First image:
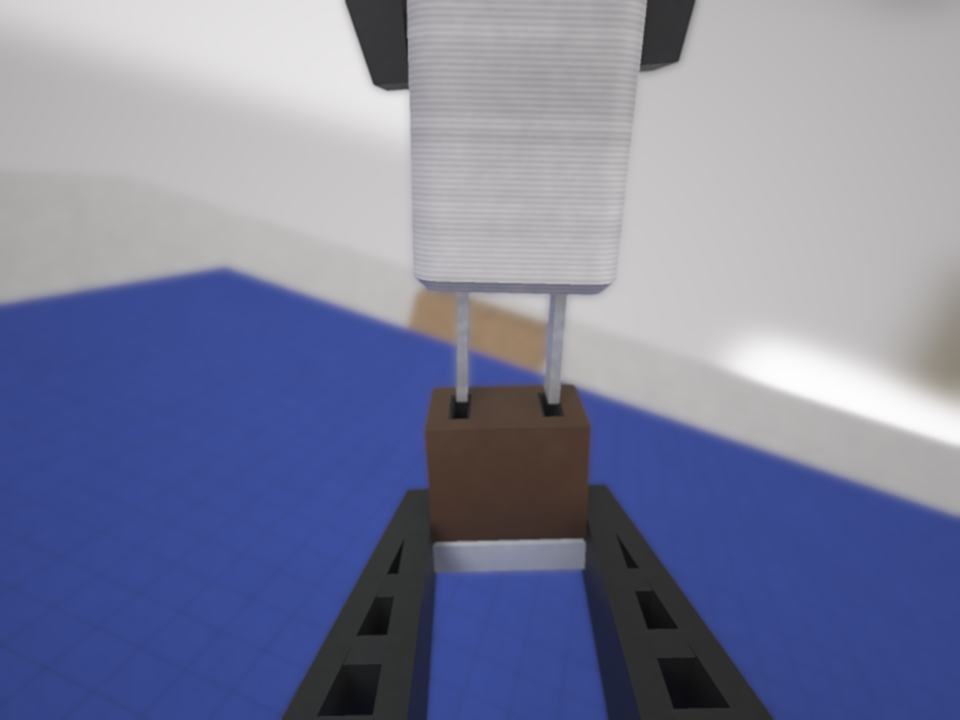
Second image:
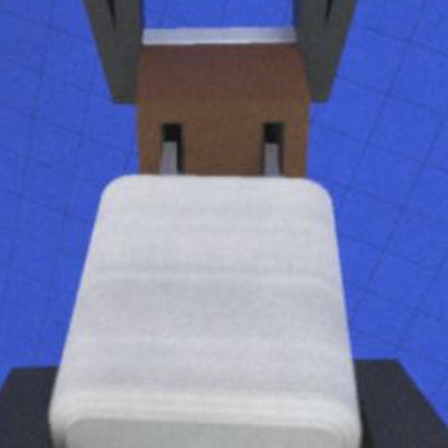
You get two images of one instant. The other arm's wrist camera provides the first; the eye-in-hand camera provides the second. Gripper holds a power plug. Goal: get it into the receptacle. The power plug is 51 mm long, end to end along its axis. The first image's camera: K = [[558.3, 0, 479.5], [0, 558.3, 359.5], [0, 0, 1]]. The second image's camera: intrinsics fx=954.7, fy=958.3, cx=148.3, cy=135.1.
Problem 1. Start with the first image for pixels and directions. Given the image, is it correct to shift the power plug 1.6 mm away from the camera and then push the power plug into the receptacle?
No. That move goes the wrong way. Swing the power plug's tail end 3° left, pivoting on its tip. Shift the power plug 1.6 mm toward the camera. Then guide it straight in.
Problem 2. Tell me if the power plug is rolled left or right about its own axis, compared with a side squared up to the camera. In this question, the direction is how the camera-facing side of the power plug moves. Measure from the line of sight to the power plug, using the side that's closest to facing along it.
Right
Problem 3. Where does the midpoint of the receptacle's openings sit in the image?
[505, 405]
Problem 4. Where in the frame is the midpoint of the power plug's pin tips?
[506, 395]
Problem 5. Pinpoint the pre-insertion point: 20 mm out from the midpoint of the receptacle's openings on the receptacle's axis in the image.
[503, 264]
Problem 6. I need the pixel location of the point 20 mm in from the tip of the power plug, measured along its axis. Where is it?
[512, 255]
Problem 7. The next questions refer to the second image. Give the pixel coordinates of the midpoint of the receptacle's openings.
[222, 149]
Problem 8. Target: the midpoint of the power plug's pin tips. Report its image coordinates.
[220, 163]
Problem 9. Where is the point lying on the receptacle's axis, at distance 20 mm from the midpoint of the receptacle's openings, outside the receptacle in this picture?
[226, 240]
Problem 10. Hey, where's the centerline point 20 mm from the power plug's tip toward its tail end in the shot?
[215, 259]
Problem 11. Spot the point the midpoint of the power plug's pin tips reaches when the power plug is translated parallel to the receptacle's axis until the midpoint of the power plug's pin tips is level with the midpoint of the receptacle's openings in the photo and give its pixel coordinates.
[220, 160]
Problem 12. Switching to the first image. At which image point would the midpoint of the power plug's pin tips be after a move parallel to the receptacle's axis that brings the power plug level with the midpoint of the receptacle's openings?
[506, 400]
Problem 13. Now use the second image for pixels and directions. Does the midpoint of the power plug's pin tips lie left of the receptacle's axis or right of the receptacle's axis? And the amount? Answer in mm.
0.3 mm left
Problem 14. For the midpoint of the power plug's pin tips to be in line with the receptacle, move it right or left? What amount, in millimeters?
0.3 mm right
